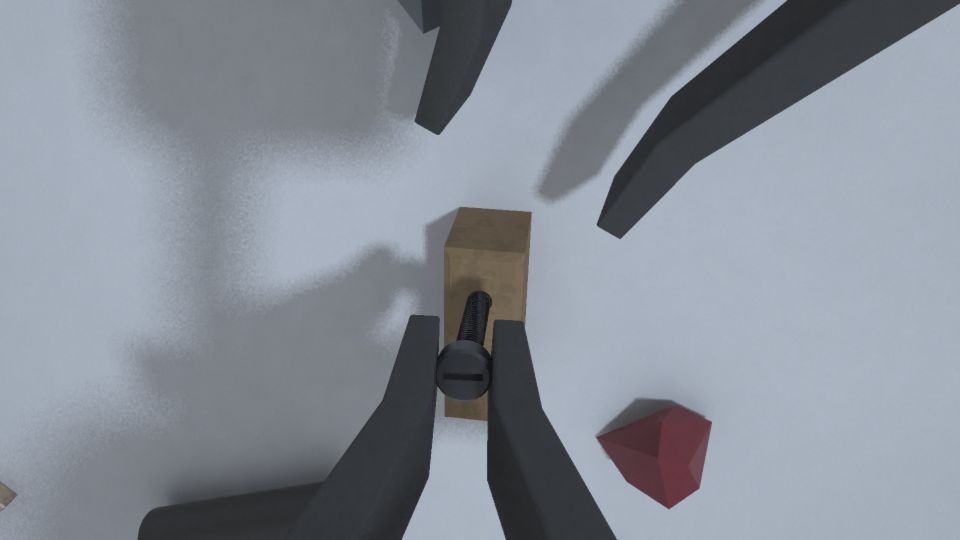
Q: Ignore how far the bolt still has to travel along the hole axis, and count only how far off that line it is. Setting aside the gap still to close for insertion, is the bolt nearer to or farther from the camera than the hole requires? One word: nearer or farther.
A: nearer

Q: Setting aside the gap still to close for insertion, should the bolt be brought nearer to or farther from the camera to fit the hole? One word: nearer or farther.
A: farther

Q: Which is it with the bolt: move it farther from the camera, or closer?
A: Move it farther from the camera, 2.7 mm.

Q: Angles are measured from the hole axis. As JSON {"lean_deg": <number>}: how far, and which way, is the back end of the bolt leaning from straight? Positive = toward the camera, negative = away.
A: {"lean_deg": 10}

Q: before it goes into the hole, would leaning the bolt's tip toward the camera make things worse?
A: no

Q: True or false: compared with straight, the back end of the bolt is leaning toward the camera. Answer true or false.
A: true
